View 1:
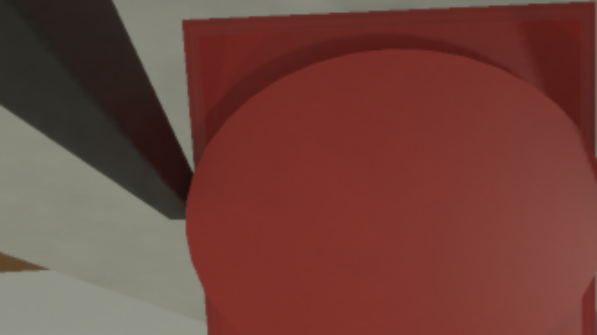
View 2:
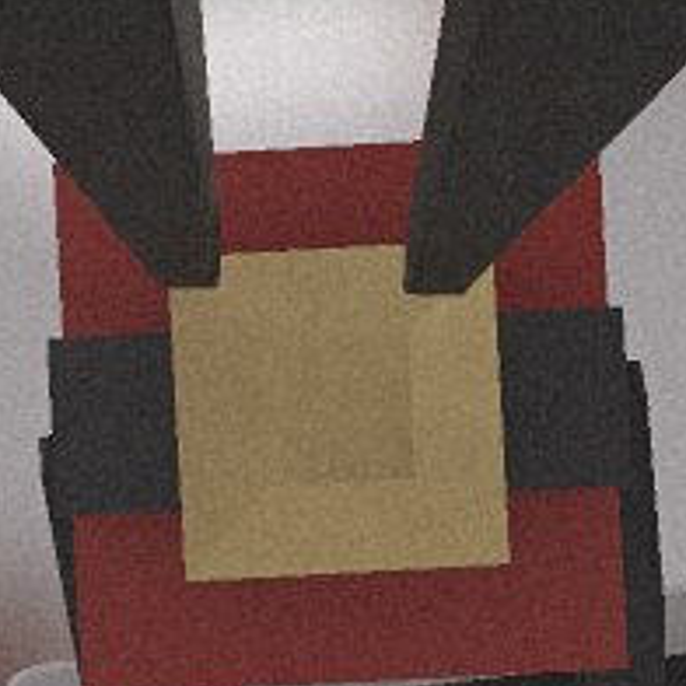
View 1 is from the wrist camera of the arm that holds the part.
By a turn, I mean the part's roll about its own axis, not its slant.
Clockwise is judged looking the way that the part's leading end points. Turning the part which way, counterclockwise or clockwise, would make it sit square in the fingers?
clockwise
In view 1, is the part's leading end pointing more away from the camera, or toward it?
away
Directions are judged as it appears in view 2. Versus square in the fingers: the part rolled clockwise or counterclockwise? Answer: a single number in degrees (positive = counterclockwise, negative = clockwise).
-4
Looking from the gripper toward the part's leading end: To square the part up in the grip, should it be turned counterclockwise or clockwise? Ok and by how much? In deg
4° clockwise
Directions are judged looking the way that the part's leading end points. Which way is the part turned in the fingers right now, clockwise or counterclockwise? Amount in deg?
4° counterclockwise
